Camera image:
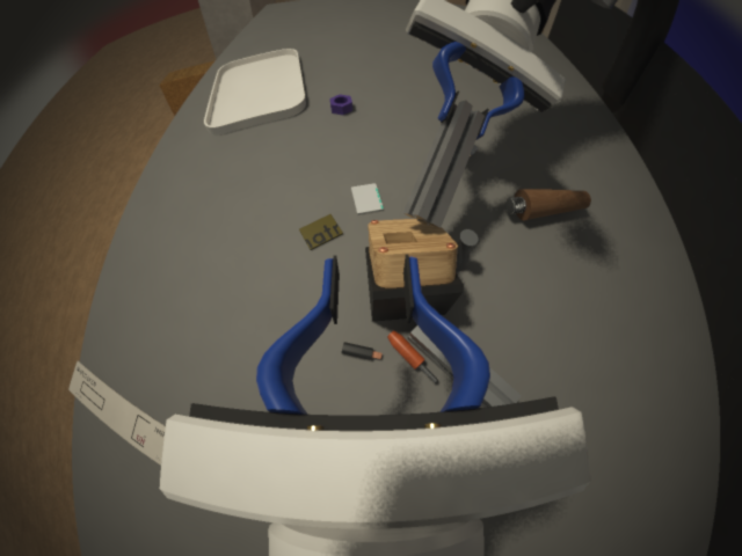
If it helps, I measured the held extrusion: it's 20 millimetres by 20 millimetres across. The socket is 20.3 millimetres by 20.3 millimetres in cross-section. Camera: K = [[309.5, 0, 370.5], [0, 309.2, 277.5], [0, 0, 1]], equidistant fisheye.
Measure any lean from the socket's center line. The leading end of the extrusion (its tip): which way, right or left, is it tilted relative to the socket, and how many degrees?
Left, 23°
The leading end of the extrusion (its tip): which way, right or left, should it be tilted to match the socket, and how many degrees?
Right, 23°
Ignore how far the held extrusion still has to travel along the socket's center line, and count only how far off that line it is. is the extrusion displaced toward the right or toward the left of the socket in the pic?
toward the right
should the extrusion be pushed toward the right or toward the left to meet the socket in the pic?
toward the left
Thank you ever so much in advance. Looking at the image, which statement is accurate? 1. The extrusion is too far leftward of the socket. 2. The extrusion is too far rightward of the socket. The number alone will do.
2
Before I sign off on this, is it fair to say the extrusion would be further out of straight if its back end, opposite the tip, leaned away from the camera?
Yes
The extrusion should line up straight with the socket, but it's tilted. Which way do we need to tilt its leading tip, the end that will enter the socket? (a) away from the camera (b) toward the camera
a
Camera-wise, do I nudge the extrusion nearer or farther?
nearer
